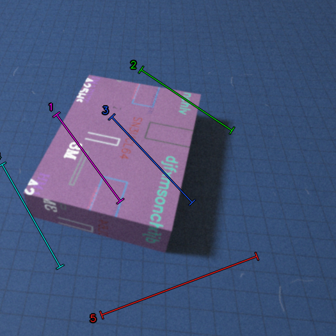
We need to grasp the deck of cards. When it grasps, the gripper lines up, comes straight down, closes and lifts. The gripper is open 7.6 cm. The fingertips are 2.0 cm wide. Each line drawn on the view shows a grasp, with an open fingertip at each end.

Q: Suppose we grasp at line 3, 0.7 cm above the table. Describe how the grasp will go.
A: A finger hits the deck of cards on the way in.
